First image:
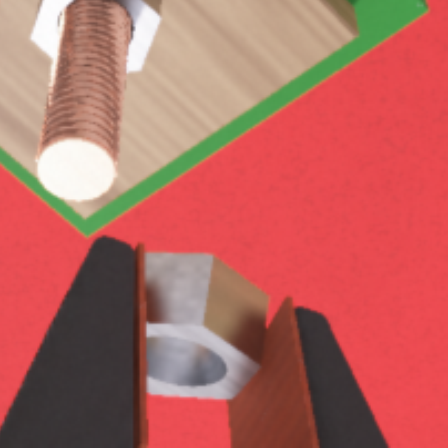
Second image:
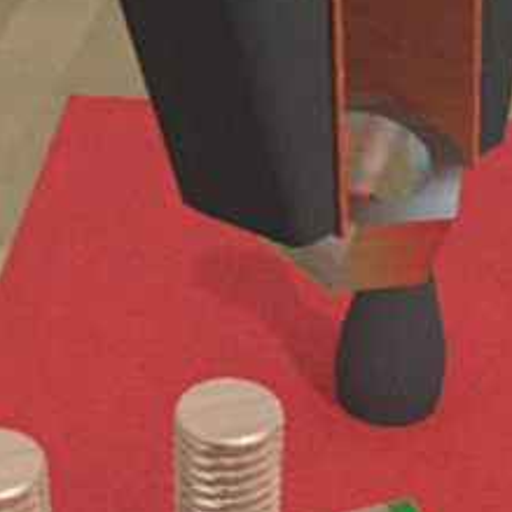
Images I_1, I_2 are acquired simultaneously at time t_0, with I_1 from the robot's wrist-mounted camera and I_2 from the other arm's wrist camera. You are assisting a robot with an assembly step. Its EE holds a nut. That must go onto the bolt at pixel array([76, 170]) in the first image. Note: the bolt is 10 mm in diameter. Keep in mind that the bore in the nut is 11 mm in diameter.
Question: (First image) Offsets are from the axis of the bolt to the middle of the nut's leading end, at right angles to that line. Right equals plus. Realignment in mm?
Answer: -13.8 mm

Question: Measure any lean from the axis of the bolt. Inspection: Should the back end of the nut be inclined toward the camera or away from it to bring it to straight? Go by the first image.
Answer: The back end should be inclined 16° toward the camera.

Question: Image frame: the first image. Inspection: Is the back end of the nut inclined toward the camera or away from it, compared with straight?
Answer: The back end is inclined 16° away from the camera.

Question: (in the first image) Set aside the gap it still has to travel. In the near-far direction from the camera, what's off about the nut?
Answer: It's too far from the camera.

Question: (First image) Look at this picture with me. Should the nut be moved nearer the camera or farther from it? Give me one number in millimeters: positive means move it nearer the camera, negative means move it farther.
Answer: +4.8 mm

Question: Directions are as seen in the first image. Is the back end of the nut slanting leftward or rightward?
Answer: It slants leftward.
